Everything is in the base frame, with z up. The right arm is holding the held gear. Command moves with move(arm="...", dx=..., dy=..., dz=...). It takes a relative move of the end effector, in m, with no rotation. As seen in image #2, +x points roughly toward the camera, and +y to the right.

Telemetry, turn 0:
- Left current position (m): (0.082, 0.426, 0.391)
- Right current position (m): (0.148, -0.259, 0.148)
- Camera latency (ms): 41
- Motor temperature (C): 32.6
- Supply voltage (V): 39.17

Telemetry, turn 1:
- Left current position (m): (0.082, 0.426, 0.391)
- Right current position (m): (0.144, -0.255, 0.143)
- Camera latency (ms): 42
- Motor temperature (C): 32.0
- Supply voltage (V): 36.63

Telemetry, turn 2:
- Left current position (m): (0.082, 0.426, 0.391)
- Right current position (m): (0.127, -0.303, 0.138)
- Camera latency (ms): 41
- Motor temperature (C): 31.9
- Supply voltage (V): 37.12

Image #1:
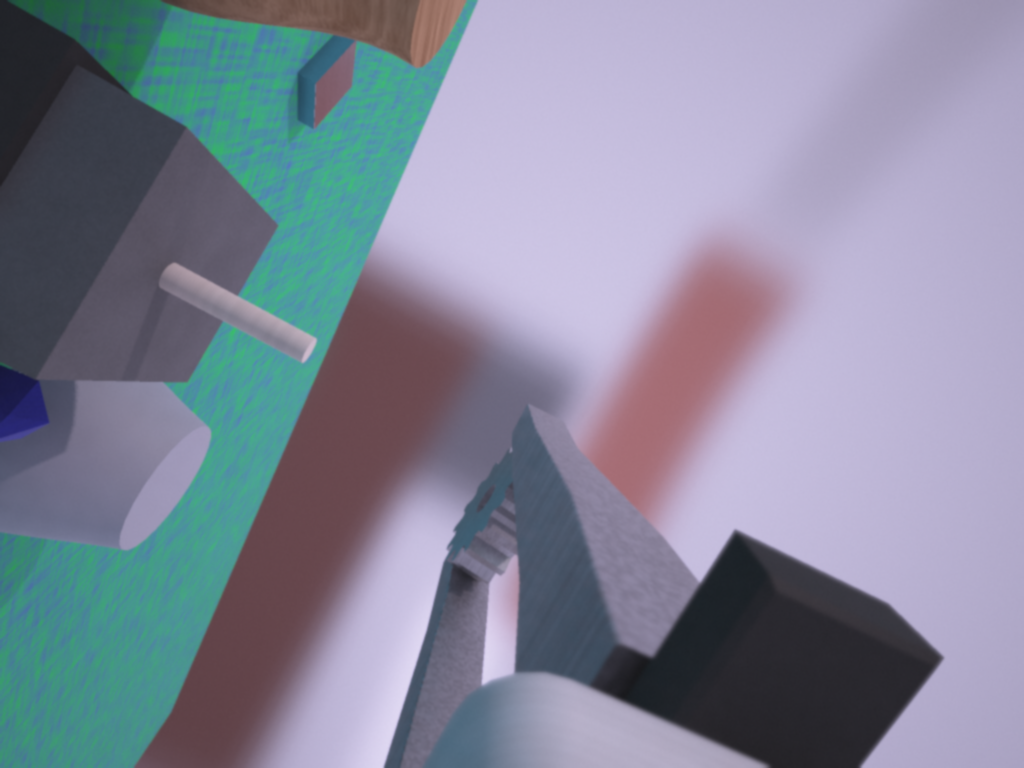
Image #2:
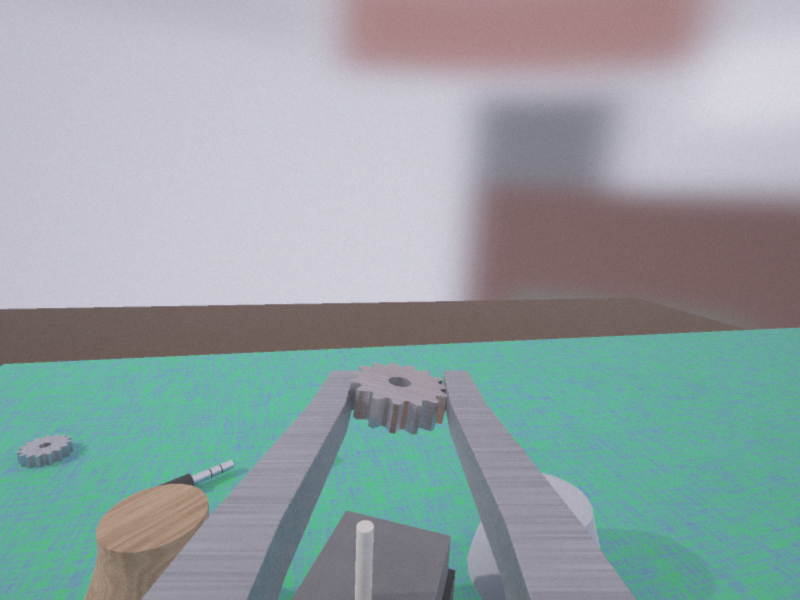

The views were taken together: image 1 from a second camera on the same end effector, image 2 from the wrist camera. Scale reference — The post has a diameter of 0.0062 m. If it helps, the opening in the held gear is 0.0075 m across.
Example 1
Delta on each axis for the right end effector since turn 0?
(-0.021, -0.044, -0.010)
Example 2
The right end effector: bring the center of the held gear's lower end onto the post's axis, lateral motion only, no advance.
move(arm="right", dx=-0.007, dy=-0.009, dz=0.000)
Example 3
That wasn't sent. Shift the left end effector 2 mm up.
move(arm="left", dx=0.000, dy=0.000, dz=0.002)
